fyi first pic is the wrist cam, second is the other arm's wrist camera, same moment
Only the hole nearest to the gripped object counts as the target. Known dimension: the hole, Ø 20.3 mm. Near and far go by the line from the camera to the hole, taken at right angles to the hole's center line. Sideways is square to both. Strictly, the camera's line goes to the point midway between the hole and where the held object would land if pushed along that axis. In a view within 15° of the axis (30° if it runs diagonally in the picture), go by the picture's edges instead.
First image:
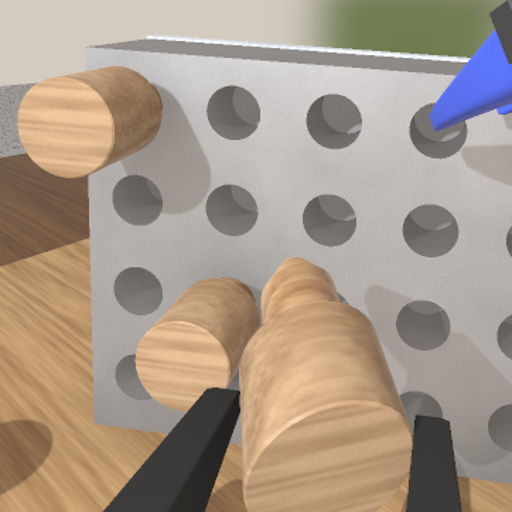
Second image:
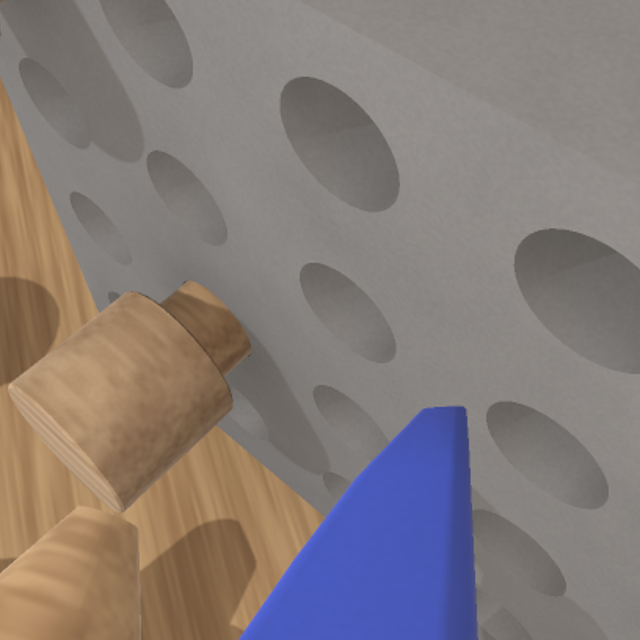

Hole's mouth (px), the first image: (329,220)
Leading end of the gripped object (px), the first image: (293,269)
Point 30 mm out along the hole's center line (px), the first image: (307,258)
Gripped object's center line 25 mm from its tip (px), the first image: (305,331)
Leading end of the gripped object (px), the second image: (108,518)
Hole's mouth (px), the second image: (346,313)
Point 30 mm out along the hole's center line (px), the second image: (203,450)
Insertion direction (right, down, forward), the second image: [0.64, -0.58, 0.51]
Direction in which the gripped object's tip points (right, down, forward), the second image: [0.27, -0.80, 0.54]
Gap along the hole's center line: 45.3 mm
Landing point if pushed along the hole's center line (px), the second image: (345,296)
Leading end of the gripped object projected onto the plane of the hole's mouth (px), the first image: (329,208)
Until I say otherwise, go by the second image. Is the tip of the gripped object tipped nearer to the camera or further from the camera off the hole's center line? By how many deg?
4 deg further
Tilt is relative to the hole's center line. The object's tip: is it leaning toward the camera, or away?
away
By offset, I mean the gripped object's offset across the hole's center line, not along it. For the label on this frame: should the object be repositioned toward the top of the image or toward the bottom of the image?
Bottom
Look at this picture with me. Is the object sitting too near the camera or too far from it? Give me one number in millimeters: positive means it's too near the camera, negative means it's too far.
+4.0 mm
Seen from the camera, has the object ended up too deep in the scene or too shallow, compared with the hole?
Too shallow
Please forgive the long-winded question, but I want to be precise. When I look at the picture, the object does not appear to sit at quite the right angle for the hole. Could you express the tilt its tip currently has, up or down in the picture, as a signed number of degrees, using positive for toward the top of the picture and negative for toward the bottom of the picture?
+24°
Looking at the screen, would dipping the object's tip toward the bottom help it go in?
Yes
